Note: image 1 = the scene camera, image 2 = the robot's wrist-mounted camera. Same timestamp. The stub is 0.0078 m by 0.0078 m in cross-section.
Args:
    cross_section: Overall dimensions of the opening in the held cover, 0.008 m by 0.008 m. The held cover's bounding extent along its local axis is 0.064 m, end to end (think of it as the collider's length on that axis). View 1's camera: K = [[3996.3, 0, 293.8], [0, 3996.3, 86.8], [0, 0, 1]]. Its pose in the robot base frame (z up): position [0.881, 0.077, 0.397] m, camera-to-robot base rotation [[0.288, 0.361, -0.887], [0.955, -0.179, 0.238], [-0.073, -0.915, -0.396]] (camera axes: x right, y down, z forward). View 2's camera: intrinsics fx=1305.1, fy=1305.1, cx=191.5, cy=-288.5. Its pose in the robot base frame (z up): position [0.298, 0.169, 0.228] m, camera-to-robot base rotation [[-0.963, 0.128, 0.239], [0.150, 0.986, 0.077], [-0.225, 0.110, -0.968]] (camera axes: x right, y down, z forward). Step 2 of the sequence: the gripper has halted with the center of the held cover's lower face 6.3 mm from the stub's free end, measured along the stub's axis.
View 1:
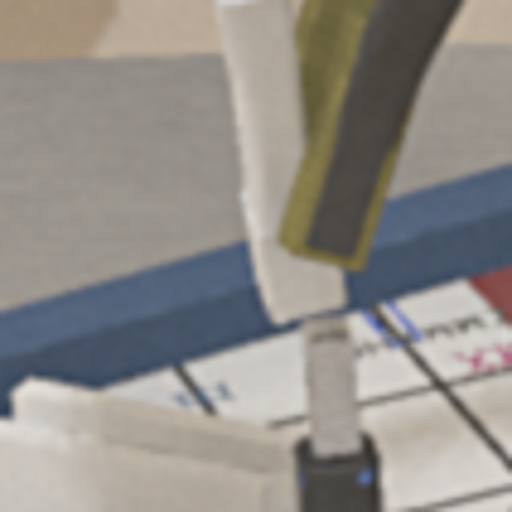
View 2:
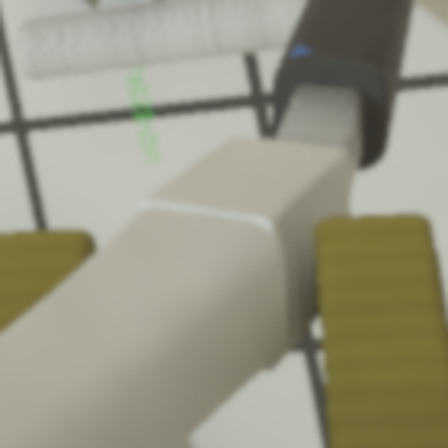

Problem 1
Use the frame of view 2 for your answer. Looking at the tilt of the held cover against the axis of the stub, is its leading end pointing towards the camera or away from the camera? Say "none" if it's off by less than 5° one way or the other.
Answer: none
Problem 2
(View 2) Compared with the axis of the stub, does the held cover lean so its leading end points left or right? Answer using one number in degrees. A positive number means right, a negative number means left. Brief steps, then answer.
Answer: Leading end at (290, 206)
30 mm back along its center line: (135, 347)
If it were straight, that would be at (226, 406)
The difference has a component of 105.1 px left
At about 14.02 px/mm, that's 105.1 / 14.02 = 7.5 mm
Its rear end leans asin(7.5 / 30) = 14° that way, so its leading end points right
Answer: 14
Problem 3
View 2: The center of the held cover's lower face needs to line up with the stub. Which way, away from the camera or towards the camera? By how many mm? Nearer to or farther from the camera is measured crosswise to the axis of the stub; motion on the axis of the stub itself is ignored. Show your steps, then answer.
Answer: View 2: leading end at (290, 206), stub at (300, 209)
View 1: leading end at (302, 292), stub at (326, 324)
Let g be the gap along the axis, d the offset away from view 2's camera, and s the offset to the right in view 2
s ≈ -1.0 mm
In view 2 it looks 0.0 mm out along the axis: 0.47 g + 0.88 d + 0.01 s = 0.0
In view 1 it looks 5.5 mm out along the axis: 0.89 g - 0.07 d + 0.44 s = 5.5
Solving: g = 6.4 mm, d = -3.4 mm
Answer: away, 3.4 mm
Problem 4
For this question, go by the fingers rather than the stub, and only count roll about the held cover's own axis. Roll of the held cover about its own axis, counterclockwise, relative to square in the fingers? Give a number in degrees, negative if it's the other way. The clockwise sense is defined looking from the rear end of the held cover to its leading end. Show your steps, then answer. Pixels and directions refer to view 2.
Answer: Across its leading end, its midline runs from (288, 140) to (292, 271)
Square in the fingers, that would run from (285, 140) to (295, 272)
So it's rolled about 2° clockwise
Answer: -2
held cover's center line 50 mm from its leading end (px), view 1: (258, 46)
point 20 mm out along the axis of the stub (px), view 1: (317, 212)
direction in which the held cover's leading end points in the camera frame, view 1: [0.13, 0.78, 0.61]
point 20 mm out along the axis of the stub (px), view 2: (266, 323)
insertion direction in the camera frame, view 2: [0.23, -0.11, 0.97]
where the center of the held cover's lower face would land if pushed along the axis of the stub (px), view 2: (300, 175)
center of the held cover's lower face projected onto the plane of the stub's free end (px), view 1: (304, 327)
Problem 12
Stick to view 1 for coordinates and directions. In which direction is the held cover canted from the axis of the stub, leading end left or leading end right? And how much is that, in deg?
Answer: right, 4°
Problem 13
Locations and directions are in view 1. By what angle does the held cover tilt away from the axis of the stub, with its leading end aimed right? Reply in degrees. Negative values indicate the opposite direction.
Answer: 4
